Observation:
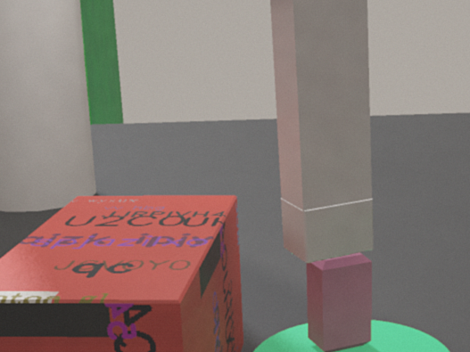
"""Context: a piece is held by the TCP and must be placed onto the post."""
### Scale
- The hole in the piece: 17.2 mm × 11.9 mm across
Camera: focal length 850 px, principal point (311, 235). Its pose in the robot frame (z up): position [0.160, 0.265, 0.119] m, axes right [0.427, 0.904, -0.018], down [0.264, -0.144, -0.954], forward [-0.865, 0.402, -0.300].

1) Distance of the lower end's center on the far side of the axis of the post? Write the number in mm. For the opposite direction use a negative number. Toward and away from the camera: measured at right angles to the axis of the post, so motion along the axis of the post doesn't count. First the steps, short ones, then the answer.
Lower end at (328, 248), post at (338, 254)
Gap along the axis ≈ 2.3 mm
Pushed straight on, it lands at (328, 256)
Its miss has a component of 1.8 px towards the camera
Scale that way ≈ 1.09 px/mm
Offset = 1.8 / 1.09 = 1.7 mm
=> -1.7

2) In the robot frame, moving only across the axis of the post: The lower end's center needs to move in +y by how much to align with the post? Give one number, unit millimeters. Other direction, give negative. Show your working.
Move right ≈ 3.1 mm, along [0.45, 0.89, 0.00]
Move away from the camera ≈ 1.7 mm, along [-0.89, 0.45, 0.00]
y: 3.1 × 0.89 + 1.7 × 0.45 = 3.5 mm
=> 3.5

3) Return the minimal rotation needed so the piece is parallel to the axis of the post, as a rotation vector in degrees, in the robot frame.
[-2, 0, 0]

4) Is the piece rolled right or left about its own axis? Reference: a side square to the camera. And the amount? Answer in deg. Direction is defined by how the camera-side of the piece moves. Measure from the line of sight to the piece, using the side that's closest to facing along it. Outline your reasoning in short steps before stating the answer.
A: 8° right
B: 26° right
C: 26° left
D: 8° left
Across its lower end, its midline runs from (294, 255) to (361, 242)
Square to the camera, that would run from (290, 250) to (365, 247)
So it's rolled about 26° right
=> B

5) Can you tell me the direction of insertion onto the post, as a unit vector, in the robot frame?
[0.00, 0.00, -1.00]

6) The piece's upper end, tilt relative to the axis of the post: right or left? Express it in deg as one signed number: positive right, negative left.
-1

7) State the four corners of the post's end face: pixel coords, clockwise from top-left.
(315, 254), (351, 247), (362, 254), (325, 260)

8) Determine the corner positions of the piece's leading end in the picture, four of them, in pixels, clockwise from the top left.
(282, 247), (348, 234), (375, 249), (306, 263)

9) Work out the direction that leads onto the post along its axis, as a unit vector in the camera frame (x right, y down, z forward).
[0.02, 0.95, 0.30]
